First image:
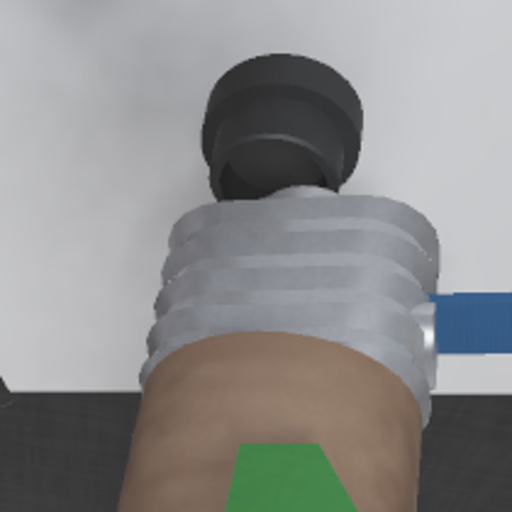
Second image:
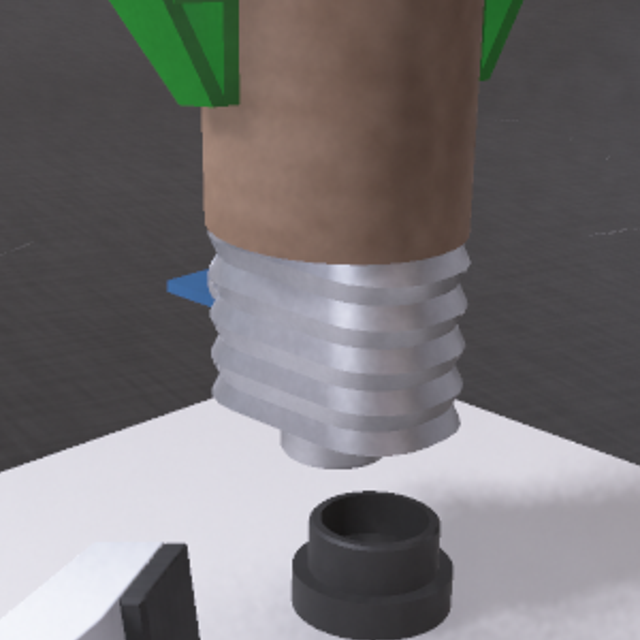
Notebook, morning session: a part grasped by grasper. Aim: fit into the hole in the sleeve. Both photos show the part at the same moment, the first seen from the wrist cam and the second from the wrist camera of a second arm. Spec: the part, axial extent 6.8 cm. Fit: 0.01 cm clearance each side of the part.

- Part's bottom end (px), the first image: [307, 224]
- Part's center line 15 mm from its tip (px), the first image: [292, 324]
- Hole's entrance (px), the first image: [273, 186]
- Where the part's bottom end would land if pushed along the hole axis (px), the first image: [314, 173]
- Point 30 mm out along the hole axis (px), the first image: [241, 382]
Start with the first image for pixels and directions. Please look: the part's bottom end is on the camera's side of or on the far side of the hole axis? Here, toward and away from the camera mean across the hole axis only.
Camera's side
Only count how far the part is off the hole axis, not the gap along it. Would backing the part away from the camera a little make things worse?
No
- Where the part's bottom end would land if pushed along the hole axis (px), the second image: [333, 508]
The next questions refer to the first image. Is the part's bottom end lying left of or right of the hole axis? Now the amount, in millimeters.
Right, 4.8 mm
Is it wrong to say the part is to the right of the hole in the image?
No
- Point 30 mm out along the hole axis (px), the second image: [385, 285]
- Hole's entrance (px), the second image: [375, 518]
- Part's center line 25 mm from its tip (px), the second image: [338, 248]
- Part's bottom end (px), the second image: [334, 447]
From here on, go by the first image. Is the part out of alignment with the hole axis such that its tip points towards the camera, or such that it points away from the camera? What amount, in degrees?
Away, 1°
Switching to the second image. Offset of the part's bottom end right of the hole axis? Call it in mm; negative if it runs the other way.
-5.3
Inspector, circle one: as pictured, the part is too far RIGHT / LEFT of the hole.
Left
